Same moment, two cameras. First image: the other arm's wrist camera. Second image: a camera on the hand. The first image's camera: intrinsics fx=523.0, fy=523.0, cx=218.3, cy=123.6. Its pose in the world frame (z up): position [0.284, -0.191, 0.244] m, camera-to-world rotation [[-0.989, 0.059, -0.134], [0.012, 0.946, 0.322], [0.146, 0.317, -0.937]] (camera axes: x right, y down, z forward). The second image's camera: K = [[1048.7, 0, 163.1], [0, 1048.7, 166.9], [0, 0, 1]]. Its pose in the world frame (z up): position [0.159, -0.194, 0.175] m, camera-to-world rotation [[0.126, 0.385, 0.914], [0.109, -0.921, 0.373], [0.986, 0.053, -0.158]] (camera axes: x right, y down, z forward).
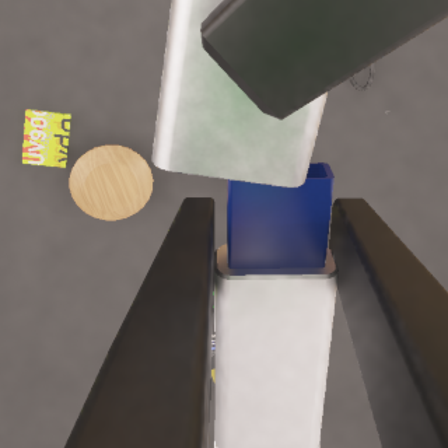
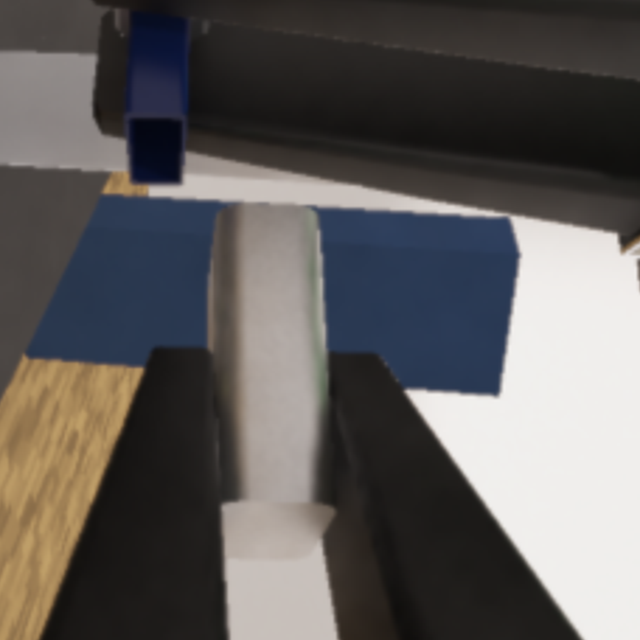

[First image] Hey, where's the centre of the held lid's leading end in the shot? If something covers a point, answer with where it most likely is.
[228, 163]

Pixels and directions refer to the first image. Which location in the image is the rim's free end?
[279, 170]

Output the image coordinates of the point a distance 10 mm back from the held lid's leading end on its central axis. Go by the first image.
[239, 105]

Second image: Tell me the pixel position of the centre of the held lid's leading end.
[259, 255]

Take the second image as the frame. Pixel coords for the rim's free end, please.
[155, 152]

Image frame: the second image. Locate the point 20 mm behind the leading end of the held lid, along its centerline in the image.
[264, 430]

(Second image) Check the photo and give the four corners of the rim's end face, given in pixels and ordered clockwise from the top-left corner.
[123, 112], [187, 113], [183, 187], [129, 185]

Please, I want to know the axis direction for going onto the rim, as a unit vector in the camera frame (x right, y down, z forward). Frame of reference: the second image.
[0.03, -0.92, 0.38]

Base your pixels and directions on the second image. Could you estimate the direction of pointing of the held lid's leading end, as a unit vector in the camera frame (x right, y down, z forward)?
[0.03, -0.85, 0.53]

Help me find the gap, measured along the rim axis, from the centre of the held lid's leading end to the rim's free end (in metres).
0.008

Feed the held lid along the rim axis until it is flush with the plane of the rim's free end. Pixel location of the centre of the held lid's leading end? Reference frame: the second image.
[259, 190]

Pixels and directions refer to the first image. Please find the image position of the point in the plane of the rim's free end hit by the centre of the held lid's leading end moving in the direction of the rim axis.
[227, 205]

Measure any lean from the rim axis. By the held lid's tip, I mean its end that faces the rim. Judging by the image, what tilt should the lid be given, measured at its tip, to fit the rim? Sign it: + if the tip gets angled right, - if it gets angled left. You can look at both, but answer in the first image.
9.2°

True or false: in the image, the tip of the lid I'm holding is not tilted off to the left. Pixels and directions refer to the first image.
False

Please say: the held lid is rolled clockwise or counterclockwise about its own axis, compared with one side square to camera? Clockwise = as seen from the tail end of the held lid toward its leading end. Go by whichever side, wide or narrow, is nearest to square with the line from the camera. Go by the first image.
counterclockwise

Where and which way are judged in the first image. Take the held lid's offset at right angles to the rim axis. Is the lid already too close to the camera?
Yes

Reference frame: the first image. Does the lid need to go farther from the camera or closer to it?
Farther from the camera, by 13 mm.

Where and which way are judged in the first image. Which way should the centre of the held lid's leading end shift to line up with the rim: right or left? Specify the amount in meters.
0.009 m right

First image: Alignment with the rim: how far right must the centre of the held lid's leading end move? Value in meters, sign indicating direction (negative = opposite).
0.009
